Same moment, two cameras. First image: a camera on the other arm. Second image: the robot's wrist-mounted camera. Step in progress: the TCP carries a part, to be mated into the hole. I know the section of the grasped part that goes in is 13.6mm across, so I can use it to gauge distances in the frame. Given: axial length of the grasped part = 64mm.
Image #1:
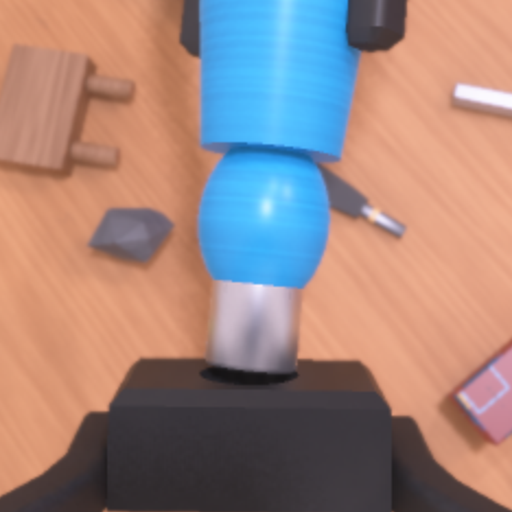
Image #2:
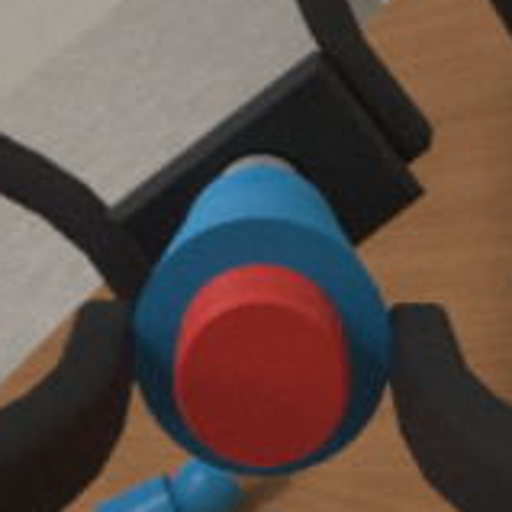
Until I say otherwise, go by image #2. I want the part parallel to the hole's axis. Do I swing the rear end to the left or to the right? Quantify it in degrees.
0°
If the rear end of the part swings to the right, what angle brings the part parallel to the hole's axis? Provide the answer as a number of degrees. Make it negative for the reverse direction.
0
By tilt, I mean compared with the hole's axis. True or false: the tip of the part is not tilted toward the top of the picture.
False
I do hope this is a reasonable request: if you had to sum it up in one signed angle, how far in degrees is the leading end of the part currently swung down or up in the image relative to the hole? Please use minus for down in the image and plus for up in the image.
+8°
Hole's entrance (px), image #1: [248, 373]
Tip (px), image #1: [250, 366]
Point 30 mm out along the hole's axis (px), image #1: [250, 169]
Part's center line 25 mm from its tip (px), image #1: [266, 196]
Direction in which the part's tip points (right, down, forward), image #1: [-0.10, 0.98, -0.18]
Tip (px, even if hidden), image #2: [261, 203]
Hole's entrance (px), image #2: [263, 202]
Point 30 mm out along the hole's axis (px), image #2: [263, 232]
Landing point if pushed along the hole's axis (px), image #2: [261, 202]
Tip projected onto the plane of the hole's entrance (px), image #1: [250, 374]
